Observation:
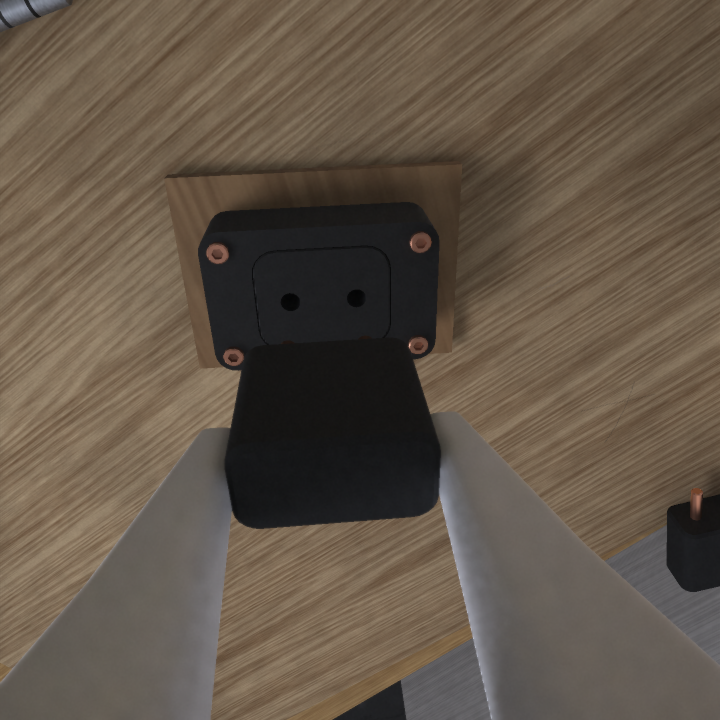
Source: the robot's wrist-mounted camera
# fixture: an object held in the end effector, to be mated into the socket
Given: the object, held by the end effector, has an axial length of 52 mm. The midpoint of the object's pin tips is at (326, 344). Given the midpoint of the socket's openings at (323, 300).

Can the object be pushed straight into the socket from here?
Yes. It's lined up and straight, so guide it straight in.
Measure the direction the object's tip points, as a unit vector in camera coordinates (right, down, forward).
[-0.08, -0.49, 0.87]
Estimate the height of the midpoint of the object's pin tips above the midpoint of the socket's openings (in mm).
27.1 mm
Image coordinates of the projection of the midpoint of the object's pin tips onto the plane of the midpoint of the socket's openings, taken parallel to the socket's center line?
(323, 300)
